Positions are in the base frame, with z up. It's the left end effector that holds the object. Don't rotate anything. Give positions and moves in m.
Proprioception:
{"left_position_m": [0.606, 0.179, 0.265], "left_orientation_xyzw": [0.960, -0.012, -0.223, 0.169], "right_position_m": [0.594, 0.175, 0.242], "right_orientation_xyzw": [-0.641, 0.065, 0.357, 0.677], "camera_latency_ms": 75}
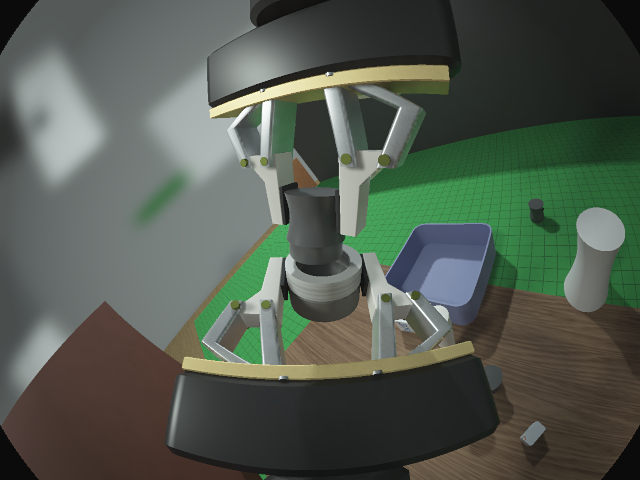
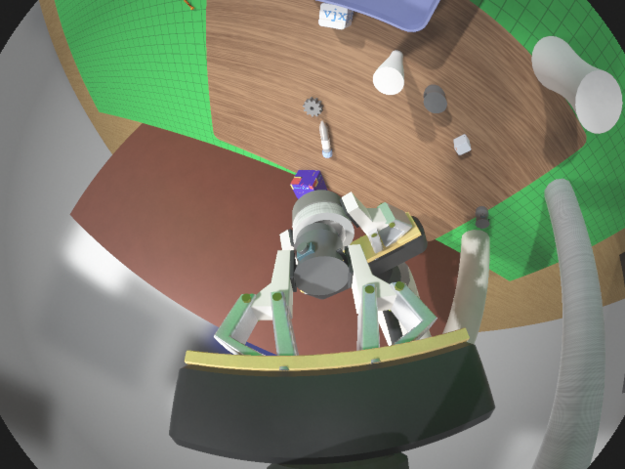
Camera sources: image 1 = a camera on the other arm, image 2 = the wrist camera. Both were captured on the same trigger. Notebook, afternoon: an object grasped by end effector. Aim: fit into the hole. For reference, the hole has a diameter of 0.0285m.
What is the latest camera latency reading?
75 ms
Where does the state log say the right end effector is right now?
[0.594, 0.175, 0.242]
